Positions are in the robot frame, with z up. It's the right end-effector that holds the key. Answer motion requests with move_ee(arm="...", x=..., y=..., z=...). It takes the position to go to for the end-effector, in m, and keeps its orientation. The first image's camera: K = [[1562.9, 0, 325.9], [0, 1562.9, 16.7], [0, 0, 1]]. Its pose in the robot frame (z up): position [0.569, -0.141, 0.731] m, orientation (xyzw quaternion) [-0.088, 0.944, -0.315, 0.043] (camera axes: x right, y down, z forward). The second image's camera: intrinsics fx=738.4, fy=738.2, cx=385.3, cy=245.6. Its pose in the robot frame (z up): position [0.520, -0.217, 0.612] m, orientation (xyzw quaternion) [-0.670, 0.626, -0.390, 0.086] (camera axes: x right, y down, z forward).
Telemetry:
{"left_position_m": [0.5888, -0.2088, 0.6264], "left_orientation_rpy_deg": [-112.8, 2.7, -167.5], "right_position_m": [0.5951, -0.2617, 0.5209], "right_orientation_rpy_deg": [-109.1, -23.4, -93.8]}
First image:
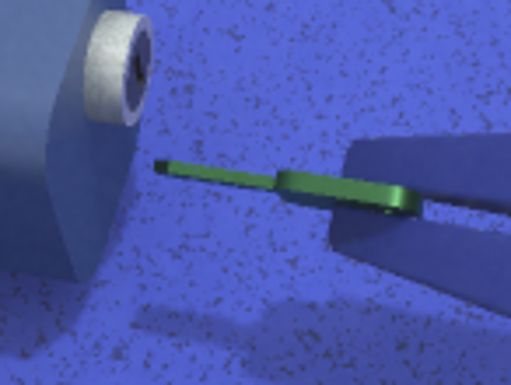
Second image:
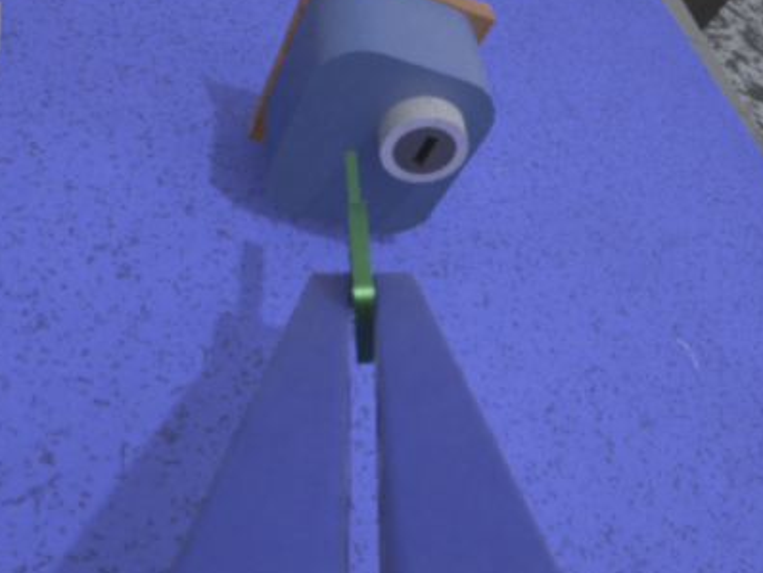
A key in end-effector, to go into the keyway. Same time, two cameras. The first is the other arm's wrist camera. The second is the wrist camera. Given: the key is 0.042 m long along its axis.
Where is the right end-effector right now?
[0.5951, -0.2617, 0.5209]

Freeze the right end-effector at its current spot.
move_ee(arm="right", x=0.5951, y=-0.2617, z=0.5209)
